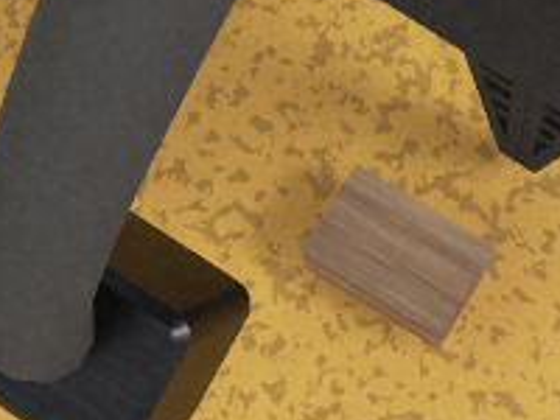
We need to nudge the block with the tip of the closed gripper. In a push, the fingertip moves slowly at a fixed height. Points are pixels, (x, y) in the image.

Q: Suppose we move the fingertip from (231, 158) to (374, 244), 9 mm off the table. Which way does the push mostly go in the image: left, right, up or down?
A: right

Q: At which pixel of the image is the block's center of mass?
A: (398, 257)

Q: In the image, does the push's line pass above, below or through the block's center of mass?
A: Through it

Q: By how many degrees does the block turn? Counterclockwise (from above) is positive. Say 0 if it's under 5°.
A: 0
